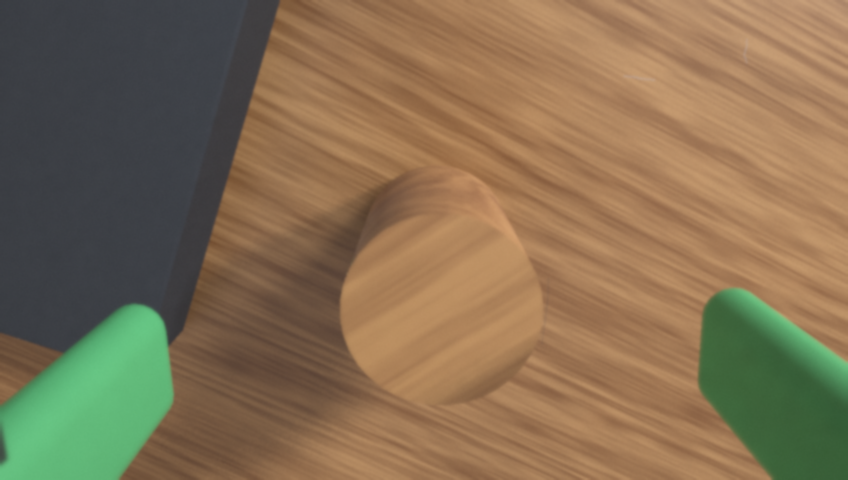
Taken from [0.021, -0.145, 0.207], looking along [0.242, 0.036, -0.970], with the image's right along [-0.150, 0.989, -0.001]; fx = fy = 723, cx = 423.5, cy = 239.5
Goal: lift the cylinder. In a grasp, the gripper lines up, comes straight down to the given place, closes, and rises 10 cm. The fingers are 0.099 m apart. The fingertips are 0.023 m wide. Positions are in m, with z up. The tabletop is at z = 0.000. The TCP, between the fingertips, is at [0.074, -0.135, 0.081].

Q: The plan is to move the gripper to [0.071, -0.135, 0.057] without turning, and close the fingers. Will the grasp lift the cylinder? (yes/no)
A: yes

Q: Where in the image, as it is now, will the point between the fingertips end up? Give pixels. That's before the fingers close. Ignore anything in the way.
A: [433, 297]

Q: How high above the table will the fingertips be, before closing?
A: 0.057 m
